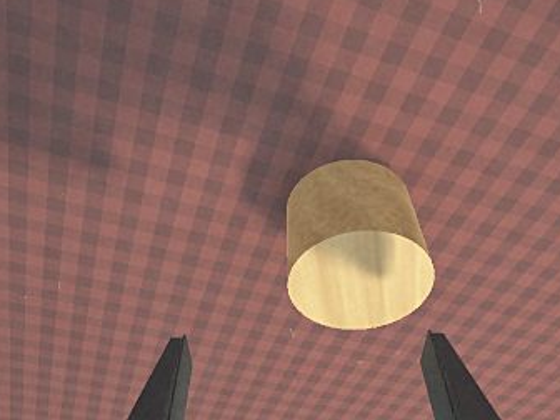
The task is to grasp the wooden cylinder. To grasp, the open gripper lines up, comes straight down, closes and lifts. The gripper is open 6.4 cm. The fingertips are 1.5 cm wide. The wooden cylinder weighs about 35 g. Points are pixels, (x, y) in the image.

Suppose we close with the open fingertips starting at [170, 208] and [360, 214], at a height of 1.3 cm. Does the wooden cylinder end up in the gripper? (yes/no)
no
